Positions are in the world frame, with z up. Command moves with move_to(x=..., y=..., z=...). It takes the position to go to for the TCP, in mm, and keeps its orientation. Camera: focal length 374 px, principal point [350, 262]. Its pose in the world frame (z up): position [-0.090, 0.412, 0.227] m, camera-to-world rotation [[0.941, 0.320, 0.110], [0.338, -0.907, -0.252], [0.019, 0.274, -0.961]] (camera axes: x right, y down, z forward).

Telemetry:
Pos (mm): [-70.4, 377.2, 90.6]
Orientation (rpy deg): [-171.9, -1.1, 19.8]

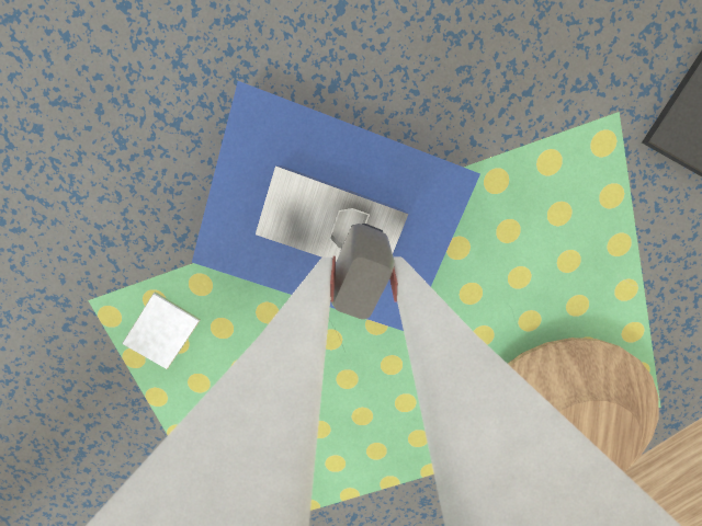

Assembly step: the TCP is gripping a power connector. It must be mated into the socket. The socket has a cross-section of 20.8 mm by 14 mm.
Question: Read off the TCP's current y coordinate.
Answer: 377.2

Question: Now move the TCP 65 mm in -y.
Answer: move_to(x=-70.4, y=312.2, z=90.6)

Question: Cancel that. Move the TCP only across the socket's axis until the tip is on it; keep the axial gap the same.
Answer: move_to(x=-75.3, y=376.9, z=90.6)
